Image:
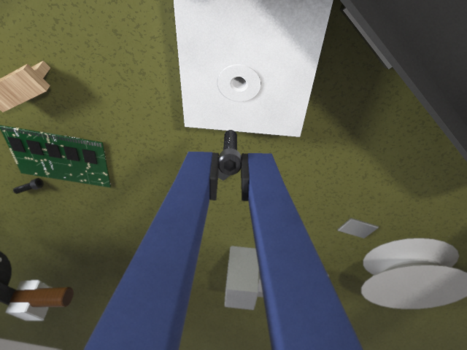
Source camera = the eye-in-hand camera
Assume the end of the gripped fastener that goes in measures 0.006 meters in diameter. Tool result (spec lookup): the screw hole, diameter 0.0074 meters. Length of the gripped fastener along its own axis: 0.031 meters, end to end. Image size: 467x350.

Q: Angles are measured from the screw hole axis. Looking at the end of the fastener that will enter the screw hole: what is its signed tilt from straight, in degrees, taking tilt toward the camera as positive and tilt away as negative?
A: -22°
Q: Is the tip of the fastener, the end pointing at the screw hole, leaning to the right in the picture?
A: No
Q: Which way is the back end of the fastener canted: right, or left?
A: It's canted right.
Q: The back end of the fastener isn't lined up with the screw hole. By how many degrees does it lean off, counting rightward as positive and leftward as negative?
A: +2°
